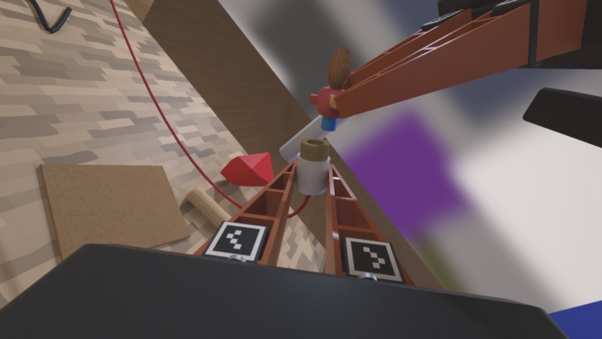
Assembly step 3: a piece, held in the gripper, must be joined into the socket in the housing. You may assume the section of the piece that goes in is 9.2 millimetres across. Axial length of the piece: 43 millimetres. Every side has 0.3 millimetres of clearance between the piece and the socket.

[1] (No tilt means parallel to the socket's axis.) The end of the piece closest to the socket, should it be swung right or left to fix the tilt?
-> It should be swung right.

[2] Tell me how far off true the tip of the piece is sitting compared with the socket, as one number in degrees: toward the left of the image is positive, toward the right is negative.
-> 3°

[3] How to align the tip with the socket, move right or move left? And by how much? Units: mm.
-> 7 mm left

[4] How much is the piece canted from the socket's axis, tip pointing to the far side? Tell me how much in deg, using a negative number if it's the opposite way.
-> 1

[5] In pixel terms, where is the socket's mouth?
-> (315, 141)

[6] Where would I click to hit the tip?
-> (328, 129)

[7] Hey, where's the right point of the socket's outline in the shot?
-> (323, 142)

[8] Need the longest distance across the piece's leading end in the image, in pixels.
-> 14

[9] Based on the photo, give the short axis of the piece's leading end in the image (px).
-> 4

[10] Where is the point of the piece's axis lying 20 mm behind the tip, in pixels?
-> (334, 94)

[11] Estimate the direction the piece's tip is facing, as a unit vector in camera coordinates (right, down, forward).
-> [-0.13, 0.89, 0.44]

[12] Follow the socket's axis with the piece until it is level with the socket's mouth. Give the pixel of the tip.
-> (326, 141)
